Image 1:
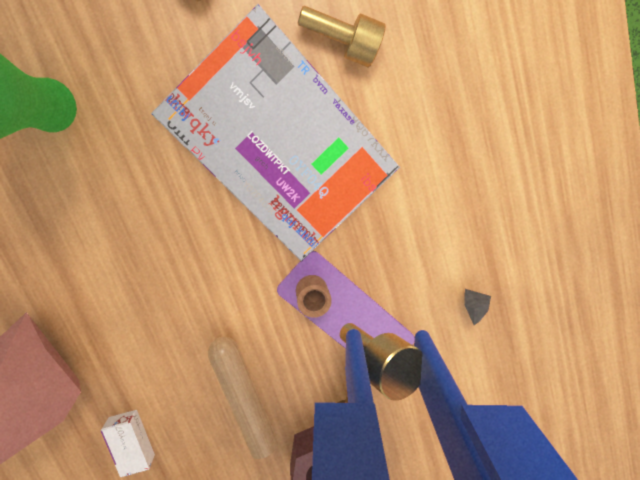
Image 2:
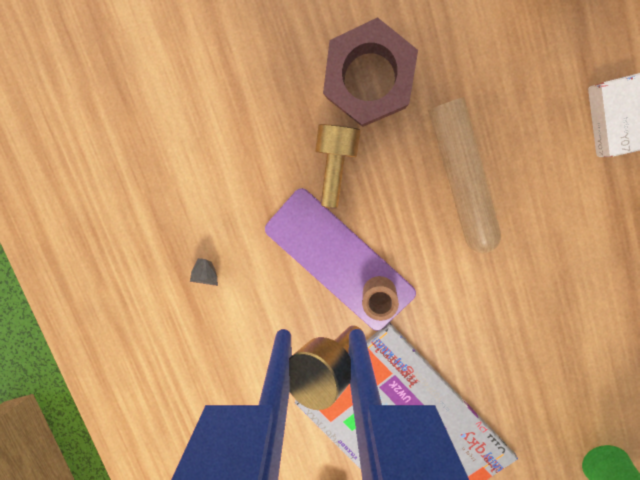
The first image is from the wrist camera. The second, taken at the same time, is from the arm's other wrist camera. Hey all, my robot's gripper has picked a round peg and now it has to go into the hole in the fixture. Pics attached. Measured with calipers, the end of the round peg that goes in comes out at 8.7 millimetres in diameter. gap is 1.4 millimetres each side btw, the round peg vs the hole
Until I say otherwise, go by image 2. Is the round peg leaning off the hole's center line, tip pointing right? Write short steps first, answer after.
Tip at [355, 335]
30 mm back along its center line: [321, 369]
If it were straight, that would be at [352, 373]
The difference has a component of 31.4 px left
At about 2.95 px/mm, that's 31.4 / 2.95 = 10.6 mm
Its back end leans asin(10.6 / 30) = 21° that way, so its tip points right
=> Yes

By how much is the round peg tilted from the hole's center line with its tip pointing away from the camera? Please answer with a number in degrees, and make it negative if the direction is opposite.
0

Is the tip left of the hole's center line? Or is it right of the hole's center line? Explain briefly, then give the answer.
Tip at [355, 335], hole at [380, 303]
Gap along the axis ≈ 37.0 mm
Pushed straight in, it lands at [358, 303]
Its miss has a component of 22.3 px left
Scale that way ≈ 2.06 px/mm
Offset = 22.3 / 2.06 = 10.8 mm
=> Left

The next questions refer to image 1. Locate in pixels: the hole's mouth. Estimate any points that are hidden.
[314, 301]

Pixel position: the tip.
[347, 331]

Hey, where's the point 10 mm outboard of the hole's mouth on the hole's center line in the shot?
[316, 308]

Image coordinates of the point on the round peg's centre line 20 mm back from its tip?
[373, 351]

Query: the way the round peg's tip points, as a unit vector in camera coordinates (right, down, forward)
[-0.45, -0.19, 0.87]

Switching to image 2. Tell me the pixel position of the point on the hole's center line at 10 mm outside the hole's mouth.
[380, 311]

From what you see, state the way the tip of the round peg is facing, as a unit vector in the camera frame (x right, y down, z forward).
[0.46, -0.20, 0.87]

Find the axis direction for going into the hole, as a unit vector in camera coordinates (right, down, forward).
[0.12, -0.20, 0.97]

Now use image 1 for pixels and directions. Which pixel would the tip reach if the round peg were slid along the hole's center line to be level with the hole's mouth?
[335, 300]
